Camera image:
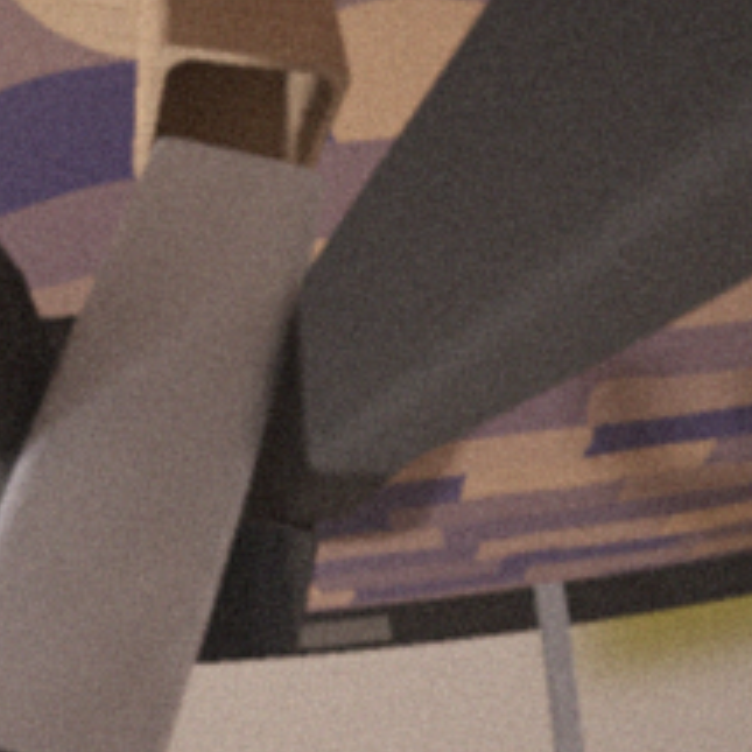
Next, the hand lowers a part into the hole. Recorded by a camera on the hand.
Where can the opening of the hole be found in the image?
[237, 126]

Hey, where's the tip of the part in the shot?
[235, 209]

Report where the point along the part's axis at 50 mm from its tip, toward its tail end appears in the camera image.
[111, 565]

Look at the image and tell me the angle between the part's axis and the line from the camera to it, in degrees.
52°

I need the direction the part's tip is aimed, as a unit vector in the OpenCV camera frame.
[0.28, -0.86, 0.41]

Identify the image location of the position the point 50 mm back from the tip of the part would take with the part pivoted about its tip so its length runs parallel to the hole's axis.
[255, 582]

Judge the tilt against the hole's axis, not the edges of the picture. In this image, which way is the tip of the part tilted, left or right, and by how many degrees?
Right, 18 degrees

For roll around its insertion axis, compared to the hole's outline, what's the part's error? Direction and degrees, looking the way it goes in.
Counterclockwise 10°

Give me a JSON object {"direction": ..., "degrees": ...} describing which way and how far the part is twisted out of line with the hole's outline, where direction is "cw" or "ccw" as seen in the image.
{"direction": "ccw", "degrees": 10}
